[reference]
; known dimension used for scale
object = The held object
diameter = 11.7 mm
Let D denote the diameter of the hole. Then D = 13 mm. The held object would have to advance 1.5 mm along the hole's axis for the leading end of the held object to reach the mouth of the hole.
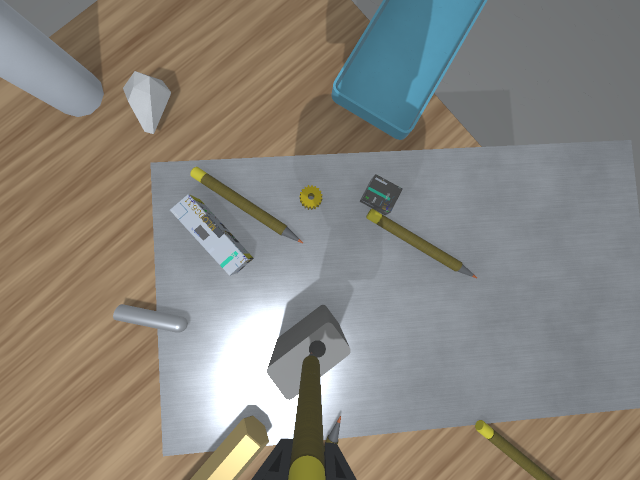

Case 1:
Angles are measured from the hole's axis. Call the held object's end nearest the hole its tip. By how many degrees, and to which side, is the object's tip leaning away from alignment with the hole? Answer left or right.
2 degrees, right
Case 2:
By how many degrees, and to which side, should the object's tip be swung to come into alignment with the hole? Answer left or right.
2 degrees, left
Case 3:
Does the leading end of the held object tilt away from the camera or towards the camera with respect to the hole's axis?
away
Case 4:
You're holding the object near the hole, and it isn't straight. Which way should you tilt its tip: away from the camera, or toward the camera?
toward
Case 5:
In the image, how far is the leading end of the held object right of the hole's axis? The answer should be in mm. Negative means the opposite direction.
-4.7
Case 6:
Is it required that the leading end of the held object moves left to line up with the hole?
no
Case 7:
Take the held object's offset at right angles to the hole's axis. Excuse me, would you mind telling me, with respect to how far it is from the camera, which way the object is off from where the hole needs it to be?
Too far from the camera
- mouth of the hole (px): x=317, y=349
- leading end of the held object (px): x=311, y=353
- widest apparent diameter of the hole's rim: 17 px
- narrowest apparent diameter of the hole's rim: 17 px
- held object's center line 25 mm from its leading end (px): x=311, y=365
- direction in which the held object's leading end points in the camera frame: [-0.02, 0.08, 1.00]
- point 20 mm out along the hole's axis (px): x=318, y=359
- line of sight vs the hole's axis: 19°
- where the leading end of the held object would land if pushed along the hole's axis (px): x=311, y=352
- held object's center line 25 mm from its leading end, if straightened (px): x=312, y=367
